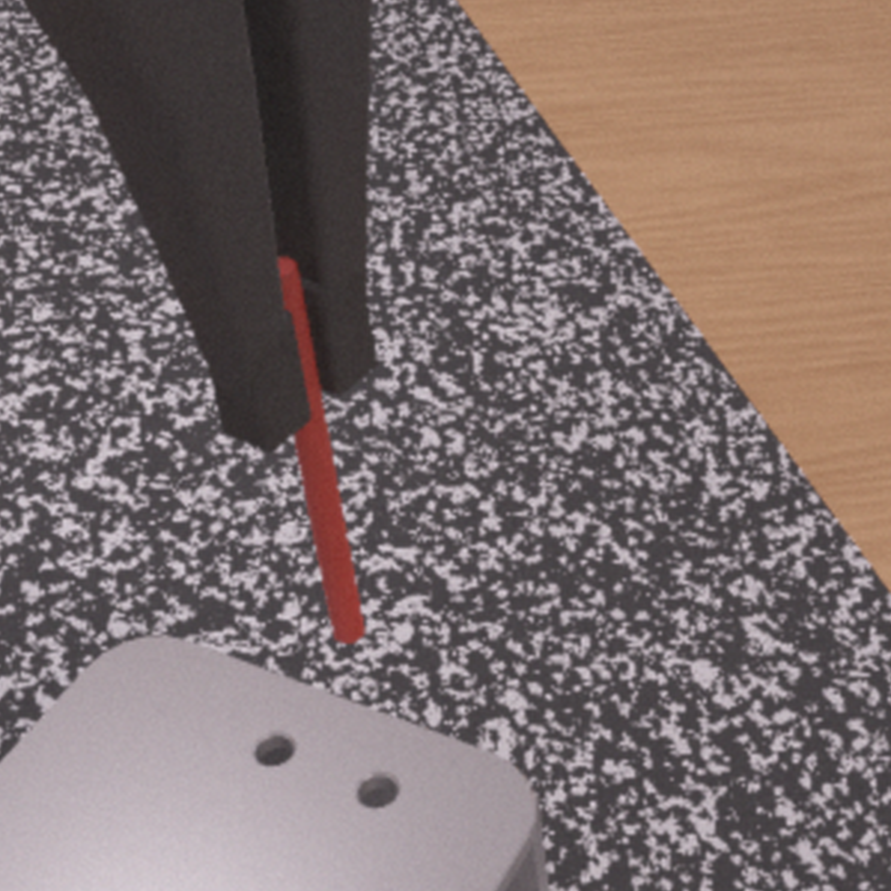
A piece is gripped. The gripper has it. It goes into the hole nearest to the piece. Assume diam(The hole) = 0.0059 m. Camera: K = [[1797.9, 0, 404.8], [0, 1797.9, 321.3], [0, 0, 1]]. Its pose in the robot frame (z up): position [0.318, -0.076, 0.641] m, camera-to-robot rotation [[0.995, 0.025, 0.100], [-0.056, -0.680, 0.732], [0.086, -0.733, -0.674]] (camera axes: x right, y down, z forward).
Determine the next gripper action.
It's lined up and straight, so push it straight in.
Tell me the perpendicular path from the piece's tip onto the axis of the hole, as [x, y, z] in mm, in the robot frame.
[-0.4, 0.3, -0.1]
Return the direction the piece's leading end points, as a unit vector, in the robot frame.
[0.20, -0.13, -0.97]
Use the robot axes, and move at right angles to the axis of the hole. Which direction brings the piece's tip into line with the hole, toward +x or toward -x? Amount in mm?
-x, 0.4 mm
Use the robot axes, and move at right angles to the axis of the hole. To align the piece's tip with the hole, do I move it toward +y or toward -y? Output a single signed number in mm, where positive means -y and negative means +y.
-0.3
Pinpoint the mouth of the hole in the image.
[377, 789]
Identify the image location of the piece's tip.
[349, 633]
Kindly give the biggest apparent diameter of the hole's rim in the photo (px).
40 px
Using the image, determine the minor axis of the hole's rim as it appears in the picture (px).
31 px
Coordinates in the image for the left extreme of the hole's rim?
[357, 793]
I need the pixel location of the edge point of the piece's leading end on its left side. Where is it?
[333, 636]
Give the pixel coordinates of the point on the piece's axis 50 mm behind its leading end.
[293, 341]
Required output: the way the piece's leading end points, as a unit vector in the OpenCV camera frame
[0.12, 0.80, 0.58]
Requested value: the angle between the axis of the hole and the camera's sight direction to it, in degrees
40.3°
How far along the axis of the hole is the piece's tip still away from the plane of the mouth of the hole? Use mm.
33.0 mm
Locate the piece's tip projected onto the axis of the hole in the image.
[346, 631]
